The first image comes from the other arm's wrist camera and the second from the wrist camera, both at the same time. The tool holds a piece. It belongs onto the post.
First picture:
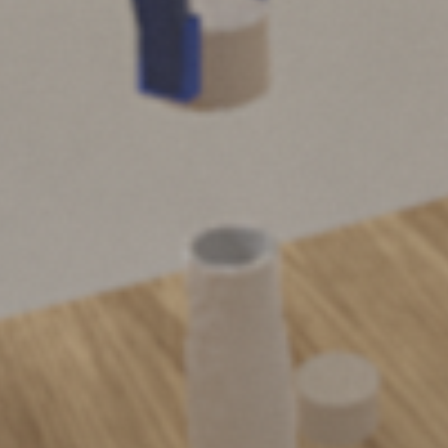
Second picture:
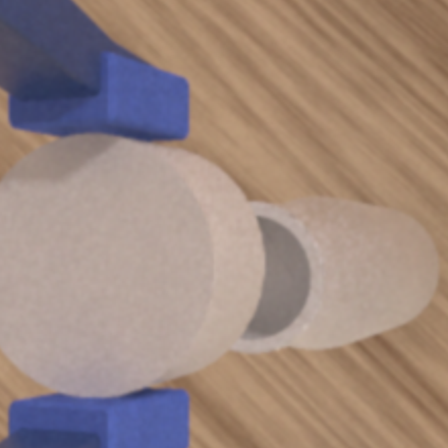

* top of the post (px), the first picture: x=230, y=245
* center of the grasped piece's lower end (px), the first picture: x=209, y=85
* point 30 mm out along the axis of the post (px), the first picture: x=223, y=138
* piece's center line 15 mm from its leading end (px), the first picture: x=206, y=24
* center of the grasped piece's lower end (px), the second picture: x=153, y=262
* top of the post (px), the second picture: x=250, y=277
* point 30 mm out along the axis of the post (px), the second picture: x=186, y=282
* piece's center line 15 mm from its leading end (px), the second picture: x=102, y=265
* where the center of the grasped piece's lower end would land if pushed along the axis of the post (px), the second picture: x=256, y=260
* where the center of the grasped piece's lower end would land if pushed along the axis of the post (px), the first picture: x=221, y=250
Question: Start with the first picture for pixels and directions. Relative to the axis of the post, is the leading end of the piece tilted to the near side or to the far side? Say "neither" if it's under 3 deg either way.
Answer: neither
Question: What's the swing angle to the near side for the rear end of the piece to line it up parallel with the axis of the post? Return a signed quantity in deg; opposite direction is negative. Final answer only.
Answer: 0
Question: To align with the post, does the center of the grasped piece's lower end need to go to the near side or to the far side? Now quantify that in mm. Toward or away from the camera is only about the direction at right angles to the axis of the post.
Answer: far side, 2.0 mm
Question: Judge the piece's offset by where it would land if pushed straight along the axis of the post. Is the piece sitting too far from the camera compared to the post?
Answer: No
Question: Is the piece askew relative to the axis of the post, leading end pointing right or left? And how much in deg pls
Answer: left, 1 deg
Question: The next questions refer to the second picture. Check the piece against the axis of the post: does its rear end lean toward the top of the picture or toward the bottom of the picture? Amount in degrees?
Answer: down, 1 deg
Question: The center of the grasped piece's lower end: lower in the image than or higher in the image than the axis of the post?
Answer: higher
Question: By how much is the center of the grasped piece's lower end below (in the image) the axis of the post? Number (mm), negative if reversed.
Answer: -2.7
